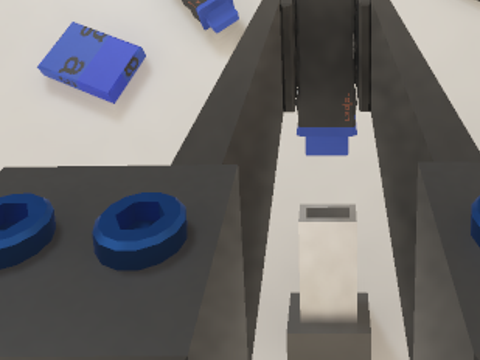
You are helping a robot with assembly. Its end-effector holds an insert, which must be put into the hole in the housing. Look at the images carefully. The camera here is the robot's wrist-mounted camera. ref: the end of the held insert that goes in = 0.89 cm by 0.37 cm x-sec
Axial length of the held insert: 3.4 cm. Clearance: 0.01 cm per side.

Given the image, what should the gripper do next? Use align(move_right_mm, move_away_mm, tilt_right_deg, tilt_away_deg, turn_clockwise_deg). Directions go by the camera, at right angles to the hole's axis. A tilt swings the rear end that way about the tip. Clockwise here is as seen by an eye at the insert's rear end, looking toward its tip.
align(-0.1, -0.1, 0, 0, 0)

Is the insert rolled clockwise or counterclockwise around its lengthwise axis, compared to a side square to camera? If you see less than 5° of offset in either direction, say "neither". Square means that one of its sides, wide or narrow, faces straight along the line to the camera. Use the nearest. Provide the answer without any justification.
neither

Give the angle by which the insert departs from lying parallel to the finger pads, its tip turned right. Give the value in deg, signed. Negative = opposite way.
0

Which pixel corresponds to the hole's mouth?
(327, 212)

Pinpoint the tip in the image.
(327, 151)

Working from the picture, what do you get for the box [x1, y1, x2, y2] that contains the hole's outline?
[305, 207, 349, 217]

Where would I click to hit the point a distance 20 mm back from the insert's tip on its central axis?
(326, 58)

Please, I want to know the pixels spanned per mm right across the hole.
4.8

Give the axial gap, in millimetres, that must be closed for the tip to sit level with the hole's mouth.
13.5 mm

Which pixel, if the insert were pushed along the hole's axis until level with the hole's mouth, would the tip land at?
(327, 212)
